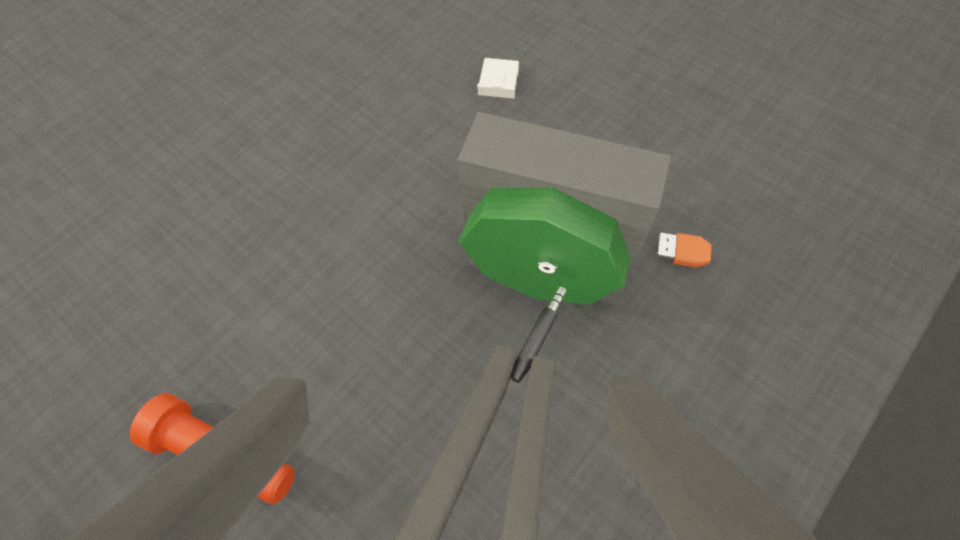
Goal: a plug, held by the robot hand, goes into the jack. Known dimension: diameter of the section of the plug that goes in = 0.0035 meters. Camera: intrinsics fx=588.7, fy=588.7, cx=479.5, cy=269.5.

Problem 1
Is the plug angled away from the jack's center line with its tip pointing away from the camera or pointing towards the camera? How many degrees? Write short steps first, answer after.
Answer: If it were straight, the plug would be seen about 64° from end-on
It's seen about 61° from end-on
Its rear end leans 64 - 61 = 3° towards the camera, so its tip points away from the camera
Answer: Away, 3°
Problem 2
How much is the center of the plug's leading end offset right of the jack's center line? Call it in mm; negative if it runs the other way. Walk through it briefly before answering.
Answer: Tip at [563, 288], jack at [546, 268]
Gap along the axis ≈ 3.9 mm
Pushed straight in, it lands at [565, 281]
Its miss has a component of 21.3 px right
Scale that way ≈ 2.19 px/mm
Offset = 21.3 / 2.19 = 9.7 mm
Answer: 9.7
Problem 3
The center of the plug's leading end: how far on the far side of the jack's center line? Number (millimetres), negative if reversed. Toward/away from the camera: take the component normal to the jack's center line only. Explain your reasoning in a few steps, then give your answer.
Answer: Tip at [563, 288], jack at [546, 268]
Gap along the axis ≈ 3.9 mm
Pushed straight in, it lands at [565, 281]
Its miss has a component of 7.1 px away from the camera
Scale that way ≈ 0.98 px/mm
Offset = 7.1 / 0.98 = 7.2 mm
Answer: 7.2
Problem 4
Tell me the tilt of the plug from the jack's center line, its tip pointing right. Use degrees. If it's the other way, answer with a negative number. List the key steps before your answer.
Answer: Tip at [563, 288]
50 mm back along its center line: [514, 379]
If it were straight, that would be at [533, 390]
The difference has a component of 21.0 px left
At about 2.37 px/mm, that's 21.0 / 2.37 = 8.9 mm
Its rear end leans asin(8.9 / 50) = 10° that way, so its tip points right
Answer: 10
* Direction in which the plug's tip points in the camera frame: [0.47, -0.76, 0.45]
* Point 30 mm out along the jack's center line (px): [528, 327]
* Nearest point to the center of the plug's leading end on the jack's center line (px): [544, 275]
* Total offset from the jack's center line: 12.1 mm
